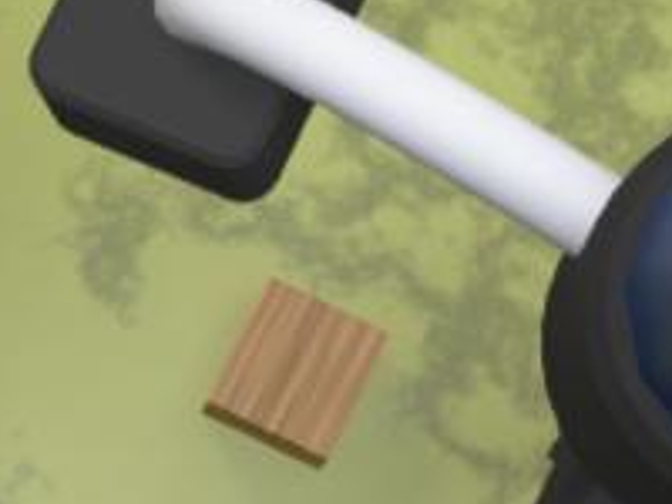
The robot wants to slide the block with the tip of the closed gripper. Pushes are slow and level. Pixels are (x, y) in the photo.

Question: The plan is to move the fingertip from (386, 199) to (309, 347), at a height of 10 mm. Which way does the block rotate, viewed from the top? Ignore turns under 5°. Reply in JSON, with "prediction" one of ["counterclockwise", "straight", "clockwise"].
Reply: {"prediction": "straight"}
